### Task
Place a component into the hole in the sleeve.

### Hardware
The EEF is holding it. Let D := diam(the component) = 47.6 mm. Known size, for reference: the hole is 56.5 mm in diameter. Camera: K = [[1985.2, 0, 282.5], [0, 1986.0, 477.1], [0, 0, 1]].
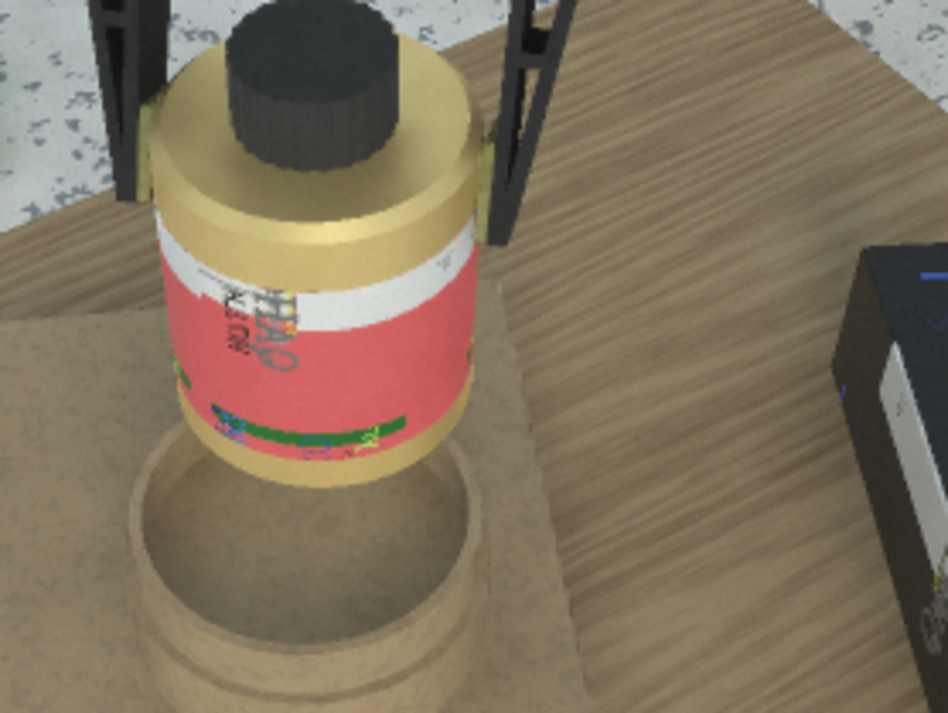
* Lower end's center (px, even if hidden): [324, 381]
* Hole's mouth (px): [304, 508]
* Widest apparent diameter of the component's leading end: 268 px
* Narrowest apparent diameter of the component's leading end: 198 px
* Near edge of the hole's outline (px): [309, 644]
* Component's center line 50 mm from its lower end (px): [315, 146]
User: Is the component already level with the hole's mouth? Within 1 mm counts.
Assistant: No
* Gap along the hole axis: 28.5 mm
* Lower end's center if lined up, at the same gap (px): [299, 399]
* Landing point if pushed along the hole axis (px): [328, 491]
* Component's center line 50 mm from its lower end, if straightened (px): [315, 146]
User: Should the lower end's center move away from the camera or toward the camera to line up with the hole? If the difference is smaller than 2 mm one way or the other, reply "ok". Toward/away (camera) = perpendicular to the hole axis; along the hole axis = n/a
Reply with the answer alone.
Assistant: Toward
